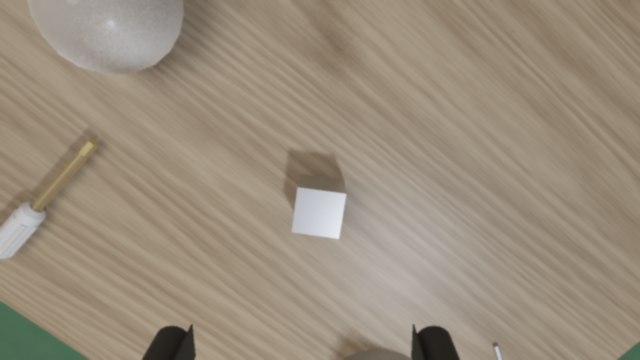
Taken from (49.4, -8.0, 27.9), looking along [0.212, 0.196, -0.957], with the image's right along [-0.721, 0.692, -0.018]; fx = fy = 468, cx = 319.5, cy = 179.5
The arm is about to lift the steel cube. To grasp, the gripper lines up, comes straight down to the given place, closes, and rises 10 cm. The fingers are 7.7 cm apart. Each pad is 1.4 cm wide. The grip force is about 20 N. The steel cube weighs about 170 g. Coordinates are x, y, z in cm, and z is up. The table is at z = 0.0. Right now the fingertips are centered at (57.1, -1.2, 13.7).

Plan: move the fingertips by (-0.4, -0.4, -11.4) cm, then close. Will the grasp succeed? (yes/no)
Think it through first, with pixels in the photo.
Open fingertips: (247, 211) and (379, 210)
Their height above the table: 2.4 cm
Way in: clear.
The fingers overlap it by 0.4 cm from their tips.
Width at the pads: 2.9 cm
Once gripped, the pads press on it about 5° from head-on.
Weight: about 170 g
Center of mass: (319, 205), 0.0 cm horizontally from the middle of where it's gripped
The pads can hold that.
Answer: yes

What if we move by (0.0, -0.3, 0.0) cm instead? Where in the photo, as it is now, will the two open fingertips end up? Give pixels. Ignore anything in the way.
(187, 334) and (405, 334)

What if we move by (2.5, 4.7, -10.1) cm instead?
(272, 310) and (402, 309)
